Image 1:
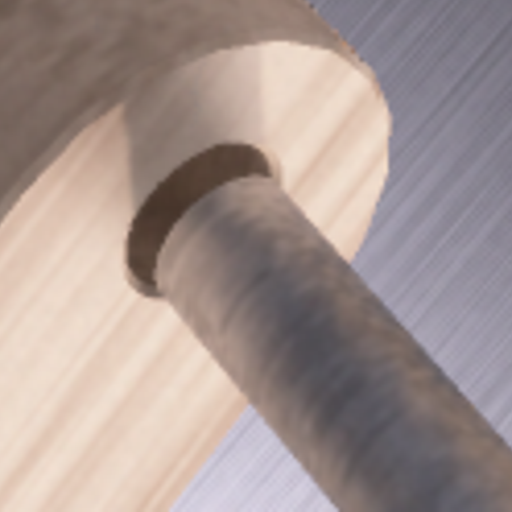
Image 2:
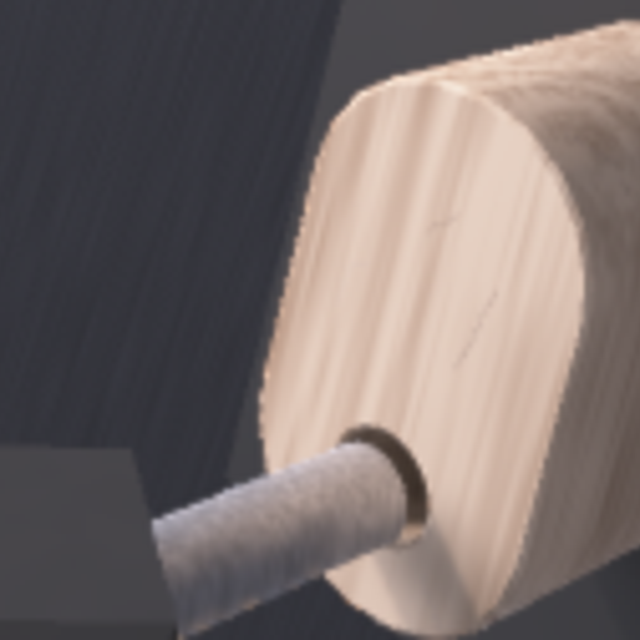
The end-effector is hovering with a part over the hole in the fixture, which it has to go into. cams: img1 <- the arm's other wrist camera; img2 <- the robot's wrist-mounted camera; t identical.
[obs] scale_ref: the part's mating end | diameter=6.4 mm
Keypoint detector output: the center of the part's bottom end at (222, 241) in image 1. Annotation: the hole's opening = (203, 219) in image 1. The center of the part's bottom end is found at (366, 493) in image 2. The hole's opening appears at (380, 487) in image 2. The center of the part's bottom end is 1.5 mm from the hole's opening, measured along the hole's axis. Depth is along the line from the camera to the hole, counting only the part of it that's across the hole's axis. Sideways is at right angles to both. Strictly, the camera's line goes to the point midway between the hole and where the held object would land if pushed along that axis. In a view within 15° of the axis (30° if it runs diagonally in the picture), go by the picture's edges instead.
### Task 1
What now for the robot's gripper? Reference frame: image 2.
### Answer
It's lined up and straight, so push it straight in.
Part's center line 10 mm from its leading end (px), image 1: (350, 392)
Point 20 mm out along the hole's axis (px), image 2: (180, 573)
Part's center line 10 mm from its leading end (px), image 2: (270, 535)
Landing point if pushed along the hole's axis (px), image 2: (380, 487)
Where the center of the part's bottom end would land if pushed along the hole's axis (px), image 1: (203, 219)
